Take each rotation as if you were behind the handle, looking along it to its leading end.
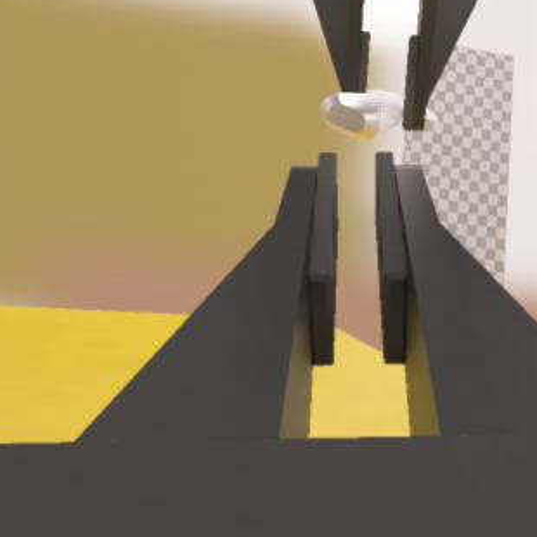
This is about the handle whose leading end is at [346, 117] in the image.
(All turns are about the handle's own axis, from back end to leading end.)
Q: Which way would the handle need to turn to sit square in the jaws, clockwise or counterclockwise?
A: clockwise
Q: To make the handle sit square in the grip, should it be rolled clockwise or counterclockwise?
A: clockwise
